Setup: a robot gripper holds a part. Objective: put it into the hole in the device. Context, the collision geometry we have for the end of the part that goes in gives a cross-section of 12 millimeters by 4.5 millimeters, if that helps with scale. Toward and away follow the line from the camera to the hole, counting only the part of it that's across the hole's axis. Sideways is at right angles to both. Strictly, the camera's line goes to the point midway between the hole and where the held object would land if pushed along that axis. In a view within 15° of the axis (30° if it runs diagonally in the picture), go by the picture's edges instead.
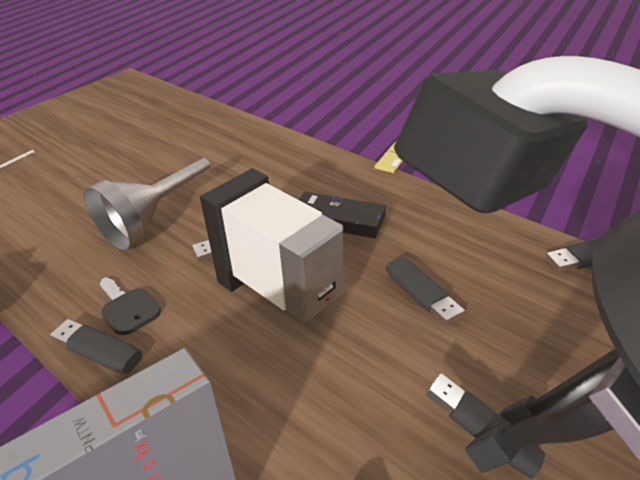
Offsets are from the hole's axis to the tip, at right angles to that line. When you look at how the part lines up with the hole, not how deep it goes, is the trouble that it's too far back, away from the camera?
No

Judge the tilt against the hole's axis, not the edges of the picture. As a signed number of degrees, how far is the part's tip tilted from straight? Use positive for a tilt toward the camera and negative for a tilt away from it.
+19°

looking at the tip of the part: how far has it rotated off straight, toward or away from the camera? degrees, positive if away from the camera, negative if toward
-19°

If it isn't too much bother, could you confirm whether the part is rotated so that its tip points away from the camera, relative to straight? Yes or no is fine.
No

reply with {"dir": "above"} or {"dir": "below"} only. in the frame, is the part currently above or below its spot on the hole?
{"dir": "below"}

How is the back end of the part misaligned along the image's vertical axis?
Tilted down

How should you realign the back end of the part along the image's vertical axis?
Tilt it up
